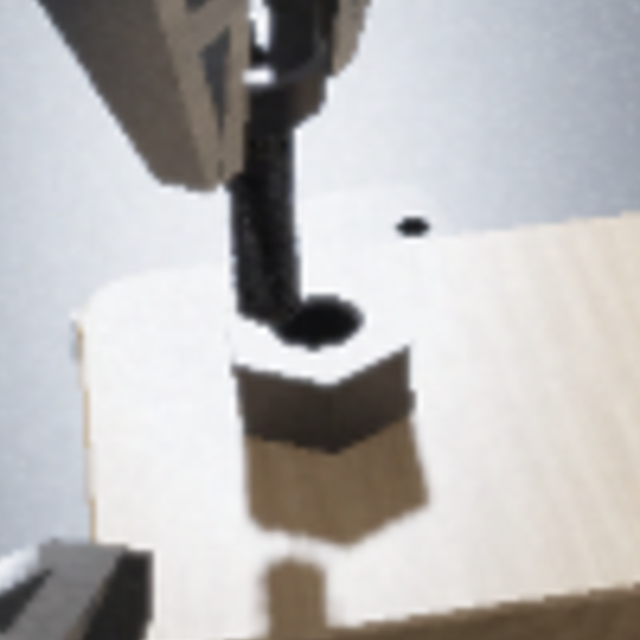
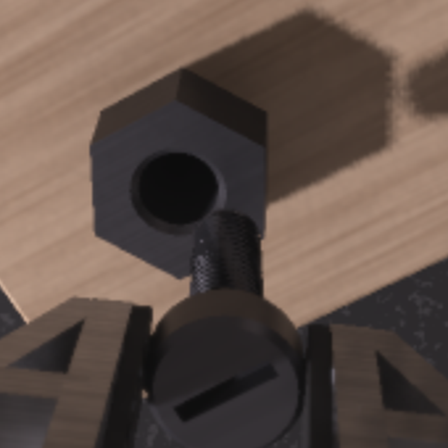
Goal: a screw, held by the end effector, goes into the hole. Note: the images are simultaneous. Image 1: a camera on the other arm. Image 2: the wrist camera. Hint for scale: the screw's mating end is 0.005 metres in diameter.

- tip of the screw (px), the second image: [226, 239]

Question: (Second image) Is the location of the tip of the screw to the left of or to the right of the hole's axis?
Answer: right

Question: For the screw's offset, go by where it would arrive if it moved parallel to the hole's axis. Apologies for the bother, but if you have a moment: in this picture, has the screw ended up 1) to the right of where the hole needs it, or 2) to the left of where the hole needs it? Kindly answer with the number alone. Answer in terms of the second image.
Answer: 1
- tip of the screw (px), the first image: [268, 305]
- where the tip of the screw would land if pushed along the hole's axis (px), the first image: [271, 346]
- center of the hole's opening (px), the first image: [316, 321]

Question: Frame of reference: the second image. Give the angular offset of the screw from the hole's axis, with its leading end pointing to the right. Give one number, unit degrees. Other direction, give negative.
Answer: -2

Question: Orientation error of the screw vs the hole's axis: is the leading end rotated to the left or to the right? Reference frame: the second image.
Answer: left
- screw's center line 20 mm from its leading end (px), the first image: [251, 59]

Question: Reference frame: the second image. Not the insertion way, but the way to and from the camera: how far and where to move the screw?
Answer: 1 mm closer to the camera

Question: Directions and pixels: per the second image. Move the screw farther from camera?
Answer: No
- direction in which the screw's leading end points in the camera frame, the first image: [0.02, 0.78, 0.62]
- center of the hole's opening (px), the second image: [177, 192]
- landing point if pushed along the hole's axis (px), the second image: [229, 216]

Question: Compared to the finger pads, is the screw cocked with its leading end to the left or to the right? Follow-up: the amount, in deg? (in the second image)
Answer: left, 2°

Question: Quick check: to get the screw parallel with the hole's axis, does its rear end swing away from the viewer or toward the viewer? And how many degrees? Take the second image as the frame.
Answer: away, 3°

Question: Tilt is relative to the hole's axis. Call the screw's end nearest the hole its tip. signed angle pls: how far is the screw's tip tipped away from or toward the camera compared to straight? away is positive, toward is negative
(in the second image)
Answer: +3°
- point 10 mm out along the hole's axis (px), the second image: [165, 257]
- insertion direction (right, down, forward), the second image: [0.12, -0.38, 0.91]
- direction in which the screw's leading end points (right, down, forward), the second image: [0.08, -0.34, 0.94]
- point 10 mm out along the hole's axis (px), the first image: [308, 204]

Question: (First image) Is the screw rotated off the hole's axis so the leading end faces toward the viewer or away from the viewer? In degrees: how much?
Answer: away, 4°

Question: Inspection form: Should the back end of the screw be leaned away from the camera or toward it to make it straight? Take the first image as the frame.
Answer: The back end should be leaned 4° away from the camera.
